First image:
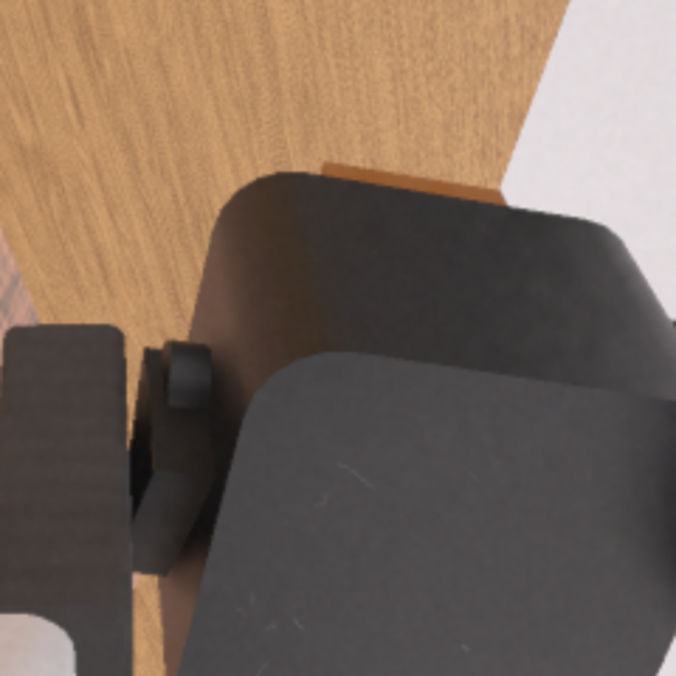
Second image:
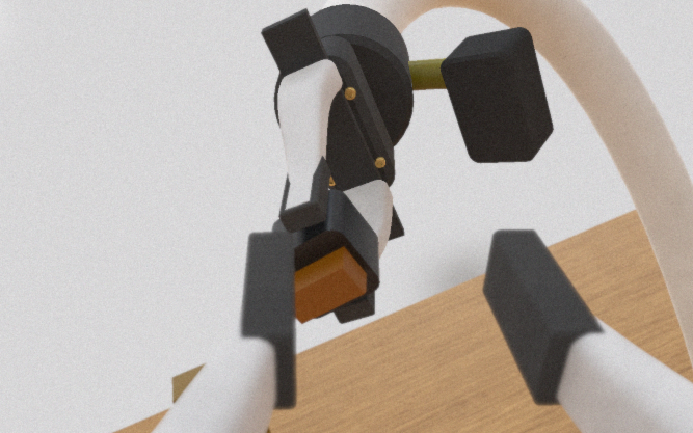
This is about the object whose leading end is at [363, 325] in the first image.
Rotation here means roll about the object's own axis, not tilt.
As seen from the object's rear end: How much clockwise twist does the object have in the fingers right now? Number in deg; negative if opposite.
10.7

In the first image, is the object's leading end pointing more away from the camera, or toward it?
Away
